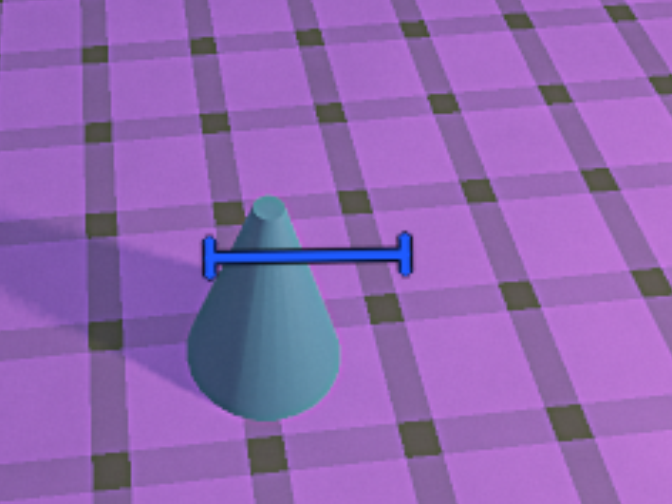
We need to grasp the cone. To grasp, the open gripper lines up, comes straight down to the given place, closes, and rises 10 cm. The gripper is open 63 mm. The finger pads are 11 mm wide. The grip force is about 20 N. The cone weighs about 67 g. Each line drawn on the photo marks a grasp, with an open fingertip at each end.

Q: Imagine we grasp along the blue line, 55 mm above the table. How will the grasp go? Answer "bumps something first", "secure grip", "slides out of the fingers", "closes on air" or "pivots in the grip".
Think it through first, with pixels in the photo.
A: Open fingertips: (209, 258) and (405, 254)
Way in: clear.
The fingers overlap it by 23 mm from their tips.
Width at the pads: 22 mm
Once gripped, the pads press on it about 15° from head-on.
Weight: about 67 g
Center of mass: (264, 311), 1 mm horizontally from the middle of where it's gripped
The pads can hold that.
Answer: secure grip
